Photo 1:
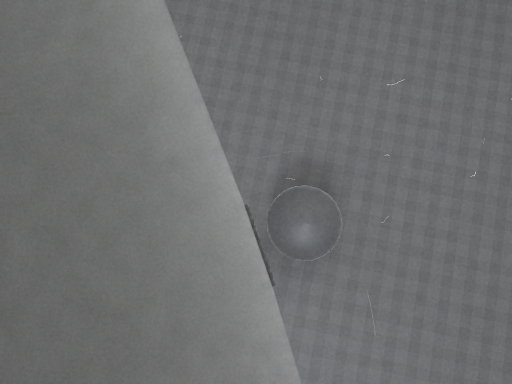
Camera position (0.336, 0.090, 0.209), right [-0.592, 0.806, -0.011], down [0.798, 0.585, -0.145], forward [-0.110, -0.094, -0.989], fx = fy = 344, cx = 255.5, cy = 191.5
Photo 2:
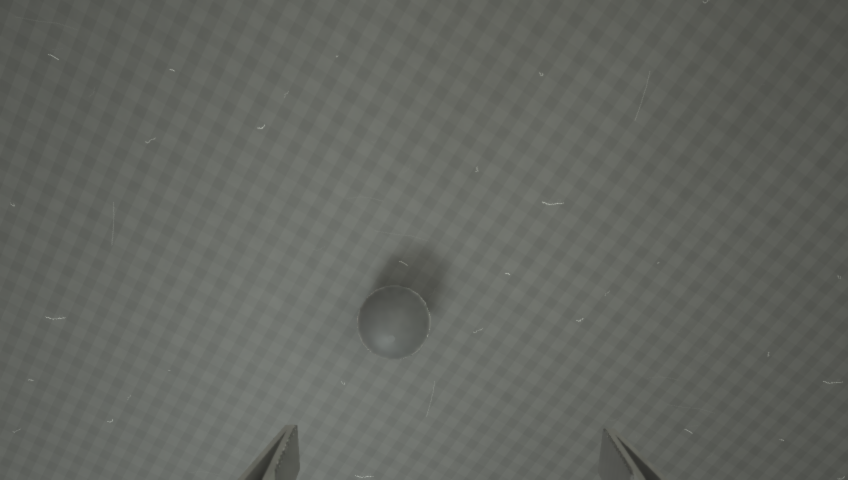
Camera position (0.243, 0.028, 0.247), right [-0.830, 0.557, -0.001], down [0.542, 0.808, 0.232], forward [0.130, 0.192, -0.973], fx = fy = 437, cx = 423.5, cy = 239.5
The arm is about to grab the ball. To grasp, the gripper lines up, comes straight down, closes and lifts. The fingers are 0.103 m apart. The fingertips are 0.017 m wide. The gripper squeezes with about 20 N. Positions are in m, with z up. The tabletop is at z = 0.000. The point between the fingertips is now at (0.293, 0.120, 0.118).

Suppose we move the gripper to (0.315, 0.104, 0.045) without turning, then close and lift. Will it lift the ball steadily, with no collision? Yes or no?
No
